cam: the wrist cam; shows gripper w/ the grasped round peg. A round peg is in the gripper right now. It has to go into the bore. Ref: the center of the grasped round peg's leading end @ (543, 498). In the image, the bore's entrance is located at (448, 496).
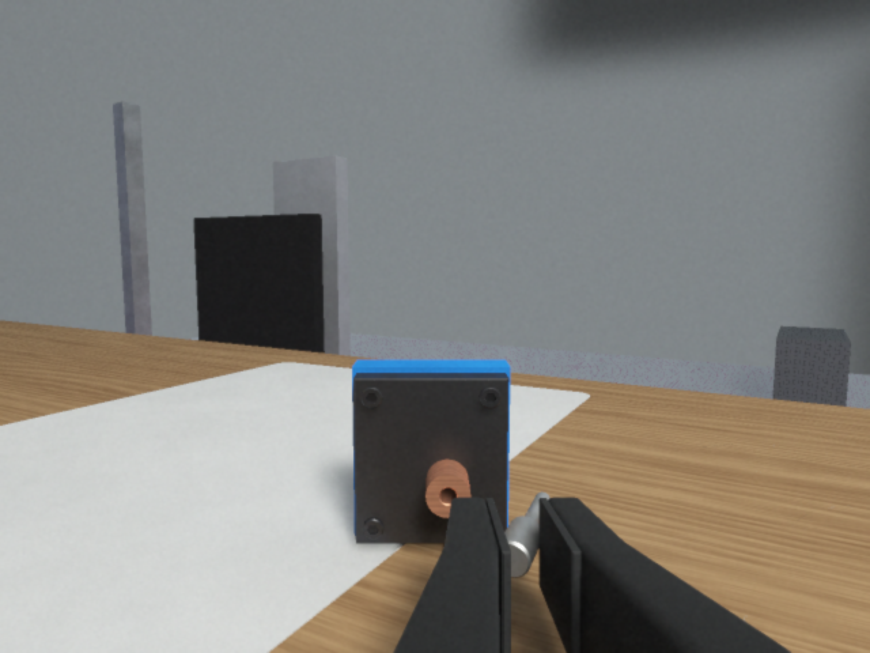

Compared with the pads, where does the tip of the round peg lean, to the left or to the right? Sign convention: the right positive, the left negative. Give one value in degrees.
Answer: 20
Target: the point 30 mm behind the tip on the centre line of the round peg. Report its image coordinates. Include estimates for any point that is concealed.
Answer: (517, 548)
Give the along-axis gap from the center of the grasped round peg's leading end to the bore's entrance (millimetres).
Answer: 7.8 mm
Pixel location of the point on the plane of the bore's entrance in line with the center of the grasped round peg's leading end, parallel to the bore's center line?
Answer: (538, 488)
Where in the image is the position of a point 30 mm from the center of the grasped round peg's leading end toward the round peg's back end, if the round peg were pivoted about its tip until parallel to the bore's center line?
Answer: (566, 552)
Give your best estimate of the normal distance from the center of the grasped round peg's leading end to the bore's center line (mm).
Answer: 25.1 mm
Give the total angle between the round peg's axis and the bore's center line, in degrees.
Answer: 20°
